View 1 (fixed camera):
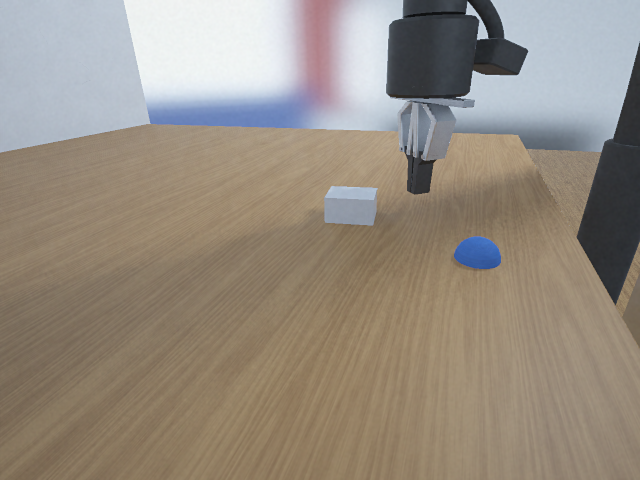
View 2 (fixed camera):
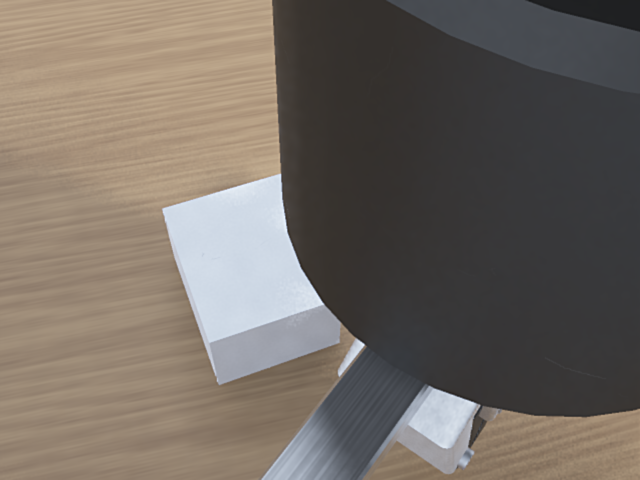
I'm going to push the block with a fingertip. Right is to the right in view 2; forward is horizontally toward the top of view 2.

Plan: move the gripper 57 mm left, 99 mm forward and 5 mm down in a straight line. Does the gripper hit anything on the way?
Yes
